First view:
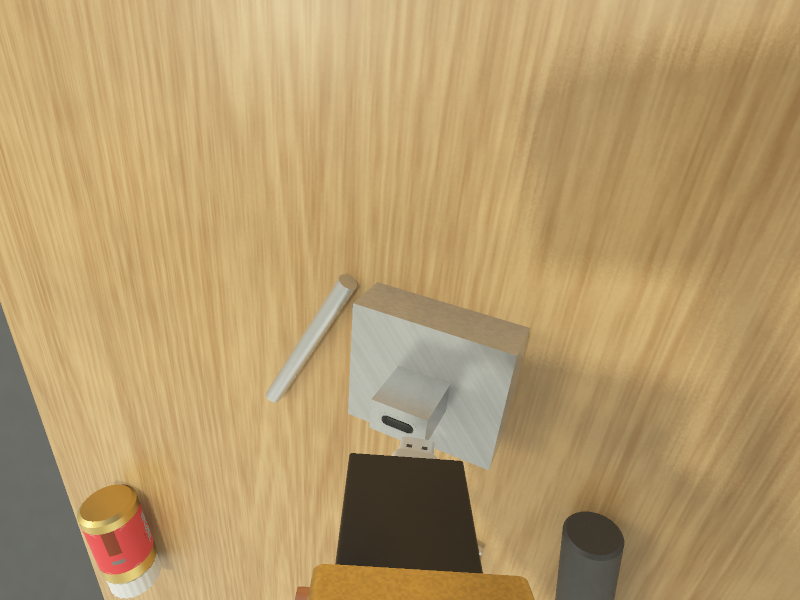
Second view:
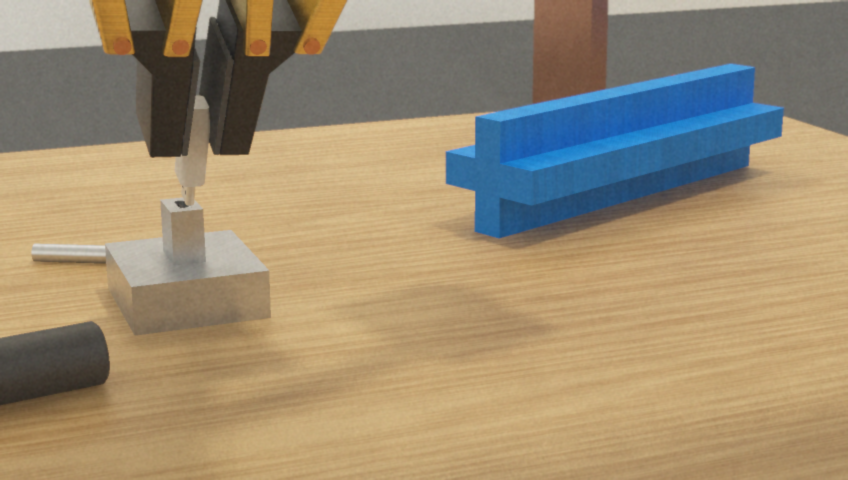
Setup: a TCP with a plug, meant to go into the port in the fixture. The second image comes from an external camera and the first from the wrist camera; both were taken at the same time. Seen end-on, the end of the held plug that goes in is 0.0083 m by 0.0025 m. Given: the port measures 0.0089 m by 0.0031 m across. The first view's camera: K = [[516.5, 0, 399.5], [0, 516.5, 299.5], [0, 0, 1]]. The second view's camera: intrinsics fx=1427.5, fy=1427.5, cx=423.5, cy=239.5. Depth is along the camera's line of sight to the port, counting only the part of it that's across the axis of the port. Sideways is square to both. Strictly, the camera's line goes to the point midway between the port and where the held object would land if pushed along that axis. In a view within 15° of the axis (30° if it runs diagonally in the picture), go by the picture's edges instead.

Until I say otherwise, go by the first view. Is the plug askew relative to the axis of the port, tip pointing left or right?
left
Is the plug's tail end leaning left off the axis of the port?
no
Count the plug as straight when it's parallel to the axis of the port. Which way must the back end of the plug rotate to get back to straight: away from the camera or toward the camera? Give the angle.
Away from the camera, 9.4°
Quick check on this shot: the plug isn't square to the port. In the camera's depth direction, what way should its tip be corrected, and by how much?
Toward the camera, 9.4°
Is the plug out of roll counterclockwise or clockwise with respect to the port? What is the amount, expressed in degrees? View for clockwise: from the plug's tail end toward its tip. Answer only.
counterclockwise, 0.6 deg
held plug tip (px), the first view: (417, 441)
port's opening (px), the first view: (397, 424)
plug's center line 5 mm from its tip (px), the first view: (415, 456)
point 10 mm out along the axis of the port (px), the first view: (379, 450)
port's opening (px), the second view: (181, 204)
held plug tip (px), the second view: (187, 199)
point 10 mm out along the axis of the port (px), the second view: (179, 171)
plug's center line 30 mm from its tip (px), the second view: (195, 107)
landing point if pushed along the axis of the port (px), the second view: (188, 209)
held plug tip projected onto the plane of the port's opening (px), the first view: (423, 433)
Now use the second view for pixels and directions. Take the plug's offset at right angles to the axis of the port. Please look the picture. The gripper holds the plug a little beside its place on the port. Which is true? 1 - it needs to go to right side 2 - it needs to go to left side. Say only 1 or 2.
2
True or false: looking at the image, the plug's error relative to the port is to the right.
True
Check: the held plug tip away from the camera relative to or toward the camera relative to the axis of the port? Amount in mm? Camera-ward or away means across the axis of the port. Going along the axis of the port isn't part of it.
toward, 7 mm
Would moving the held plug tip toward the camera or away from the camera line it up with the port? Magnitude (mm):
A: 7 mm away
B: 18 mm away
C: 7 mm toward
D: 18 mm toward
A
